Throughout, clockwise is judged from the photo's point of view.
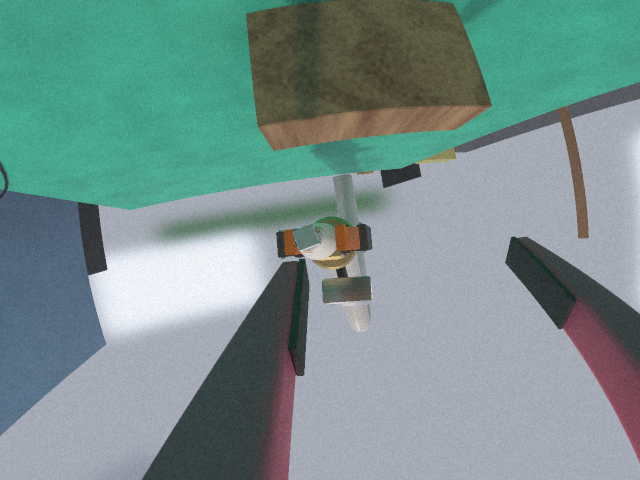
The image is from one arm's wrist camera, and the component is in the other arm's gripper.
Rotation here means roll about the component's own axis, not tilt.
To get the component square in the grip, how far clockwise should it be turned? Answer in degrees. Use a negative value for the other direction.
16

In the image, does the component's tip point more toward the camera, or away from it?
toward
